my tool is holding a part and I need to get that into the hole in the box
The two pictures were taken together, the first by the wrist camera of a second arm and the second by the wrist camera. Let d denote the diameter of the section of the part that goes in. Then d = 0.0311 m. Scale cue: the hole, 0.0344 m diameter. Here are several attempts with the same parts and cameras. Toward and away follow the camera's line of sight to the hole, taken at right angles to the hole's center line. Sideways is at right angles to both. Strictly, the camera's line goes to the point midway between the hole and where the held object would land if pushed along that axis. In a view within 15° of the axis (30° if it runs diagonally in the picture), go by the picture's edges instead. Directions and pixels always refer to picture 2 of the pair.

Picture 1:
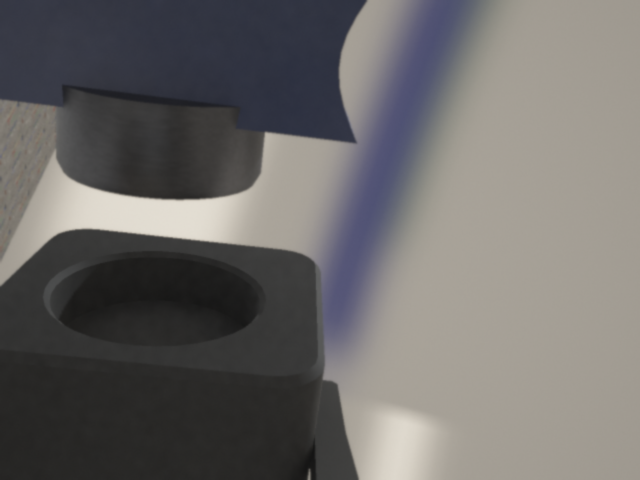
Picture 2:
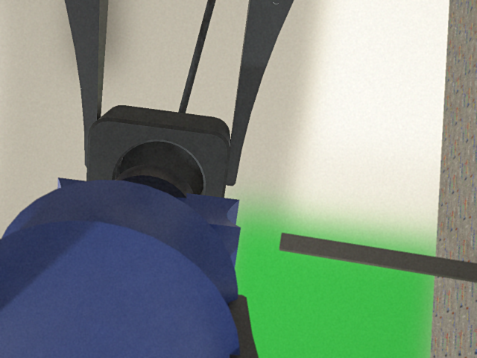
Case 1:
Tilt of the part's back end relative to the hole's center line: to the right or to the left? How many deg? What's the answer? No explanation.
0 degrees
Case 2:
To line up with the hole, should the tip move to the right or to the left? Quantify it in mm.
left, 0.4 mm
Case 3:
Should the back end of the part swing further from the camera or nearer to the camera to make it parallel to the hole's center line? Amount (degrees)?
0 degrees
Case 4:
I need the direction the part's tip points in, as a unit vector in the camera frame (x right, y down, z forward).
[-0.02, -0.32, 0.95]
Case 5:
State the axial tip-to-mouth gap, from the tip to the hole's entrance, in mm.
21.1 mm

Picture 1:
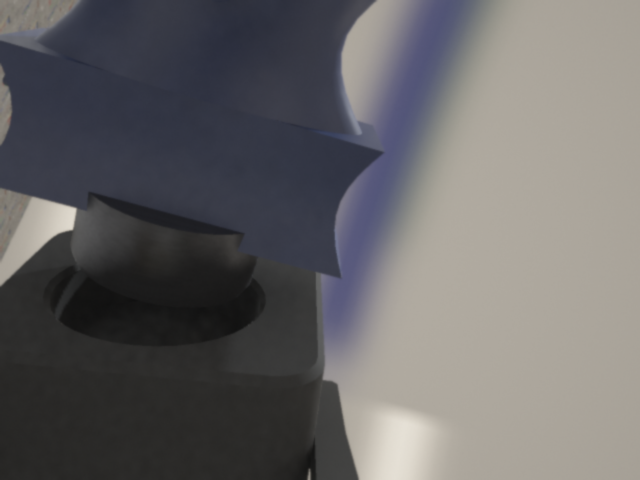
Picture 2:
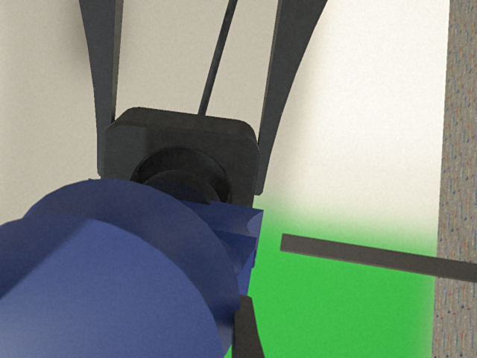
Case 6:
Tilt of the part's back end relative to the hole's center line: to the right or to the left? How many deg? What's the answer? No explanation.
left, 9 degrees
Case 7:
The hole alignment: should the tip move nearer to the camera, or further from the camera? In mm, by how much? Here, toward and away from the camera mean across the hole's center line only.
nearer, 4.7 mm
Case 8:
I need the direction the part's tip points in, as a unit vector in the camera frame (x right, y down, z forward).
[0.14, -0.29, 0.95]
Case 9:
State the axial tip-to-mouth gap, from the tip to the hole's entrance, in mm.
3.1 mm

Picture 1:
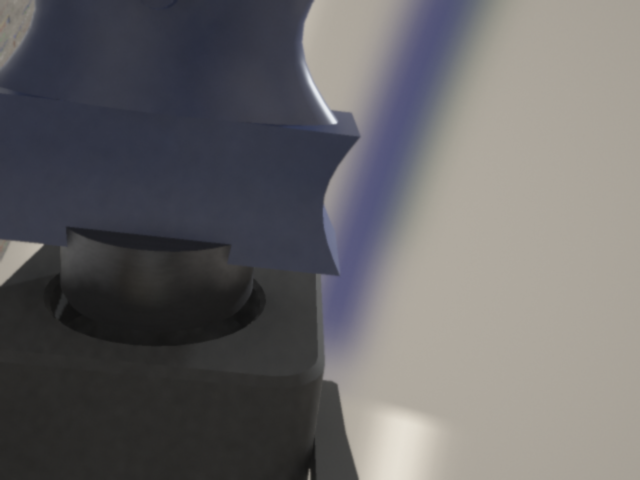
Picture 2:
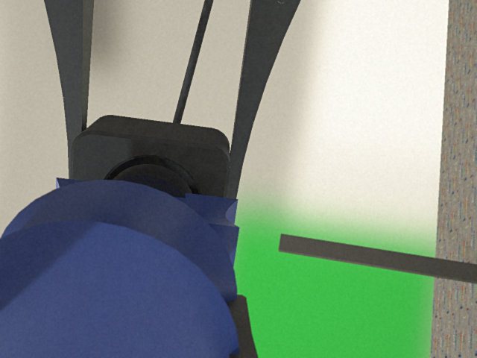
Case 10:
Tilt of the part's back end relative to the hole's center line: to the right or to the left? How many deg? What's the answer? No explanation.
0 degrees
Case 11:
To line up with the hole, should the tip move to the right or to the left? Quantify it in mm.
0.0 mm
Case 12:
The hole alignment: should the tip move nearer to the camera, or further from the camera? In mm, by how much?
0.0 mm
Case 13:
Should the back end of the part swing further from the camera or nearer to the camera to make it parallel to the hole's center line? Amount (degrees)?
0 degrees
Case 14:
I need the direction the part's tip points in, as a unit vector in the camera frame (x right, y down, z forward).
[-0.02, -0.33, 0.95]
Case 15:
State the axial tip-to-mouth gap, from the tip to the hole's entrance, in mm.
0.5 mm
